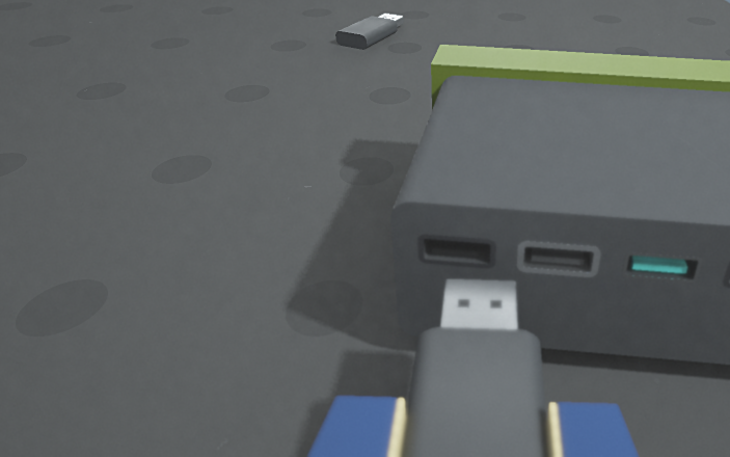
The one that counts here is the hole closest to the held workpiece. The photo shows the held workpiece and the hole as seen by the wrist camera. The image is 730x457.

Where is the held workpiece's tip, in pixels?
(480, 288)

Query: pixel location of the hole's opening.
(456, 251)

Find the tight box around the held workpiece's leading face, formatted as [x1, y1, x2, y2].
[445, 278, 515, 299]

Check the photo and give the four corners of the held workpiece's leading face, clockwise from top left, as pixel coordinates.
(445, 278), (515, 280), (514, 299), (446, 297)

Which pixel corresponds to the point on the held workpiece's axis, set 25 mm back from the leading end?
(476, 423)

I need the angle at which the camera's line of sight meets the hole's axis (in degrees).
41°

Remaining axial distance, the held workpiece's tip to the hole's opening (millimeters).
7.3 mm

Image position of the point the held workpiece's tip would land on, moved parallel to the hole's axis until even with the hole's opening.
(484, 260)

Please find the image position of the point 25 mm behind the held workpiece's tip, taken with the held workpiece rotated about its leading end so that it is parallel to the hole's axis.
(462, 422)

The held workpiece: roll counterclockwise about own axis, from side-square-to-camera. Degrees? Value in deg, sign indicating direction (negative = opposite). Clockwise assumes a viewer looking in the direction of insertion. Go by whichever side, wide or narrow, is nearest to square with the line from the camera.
0

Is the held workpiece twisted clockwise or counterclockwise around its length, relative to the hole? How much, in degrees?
0°

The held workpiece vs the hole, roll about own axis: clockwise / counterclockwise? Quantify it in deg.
0°

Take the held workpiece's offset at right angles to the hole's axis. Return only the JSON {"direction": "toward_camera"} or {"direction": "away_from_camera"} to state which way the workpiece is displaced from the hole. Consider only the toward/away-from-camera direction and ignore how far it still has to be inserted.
{"direction": "away_from_camera"}

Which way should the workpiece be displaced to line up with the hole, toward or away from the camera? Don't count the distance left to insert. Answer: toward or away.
toward

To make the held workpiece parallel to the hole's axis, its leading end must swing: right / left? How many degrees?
Right, 4°

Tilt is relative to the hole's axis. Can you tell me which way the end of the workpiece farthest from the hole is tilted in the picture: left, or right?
Right

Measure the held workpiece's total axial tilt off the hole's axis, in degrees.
4°

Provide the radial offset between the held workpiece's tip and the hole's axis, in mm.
5.4 mm
